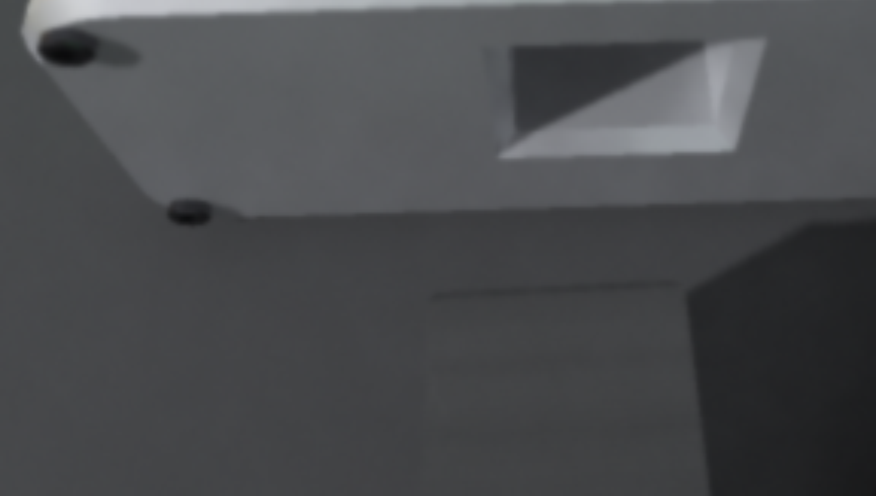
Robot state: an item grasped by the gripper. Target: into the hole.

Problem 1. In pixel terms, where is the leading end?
[557, 322]

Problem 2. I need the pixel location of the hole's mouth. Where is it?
[619, 103]

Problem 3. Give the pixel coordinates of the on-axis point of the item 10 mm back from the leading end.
[563, 462]

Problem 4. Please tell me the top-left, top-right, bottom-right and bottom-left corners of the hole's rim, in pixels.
[506, 57], [740, 49], [717, 143], [515, 150]

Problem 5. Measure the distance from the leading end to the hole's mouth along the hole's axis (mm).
18.5

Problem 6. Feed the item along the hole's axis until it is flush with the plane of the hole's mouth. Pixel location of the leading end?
[550, 109]

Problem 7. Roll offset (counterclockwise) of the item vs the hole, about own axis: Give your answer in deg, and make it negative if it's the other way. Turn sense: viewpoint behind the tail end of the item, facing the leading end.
0

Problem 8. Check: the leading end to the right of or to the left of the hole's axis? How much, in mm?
6.5 mm left

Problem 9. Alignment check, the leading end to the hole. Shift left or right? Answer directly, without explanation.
Right

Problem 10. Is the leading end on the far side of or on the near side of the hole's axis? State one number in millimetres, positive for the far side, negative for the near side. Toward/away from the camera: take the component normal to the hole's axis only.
0.6

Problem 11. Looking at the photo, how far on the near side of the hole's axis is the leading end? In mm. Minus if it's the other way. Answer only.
-0.6

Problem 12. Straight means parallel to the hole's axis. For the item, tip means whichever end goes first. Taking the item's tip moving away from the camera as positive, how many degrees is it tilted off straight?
2°

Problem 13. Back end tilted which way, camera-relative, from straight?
Toward the camera.
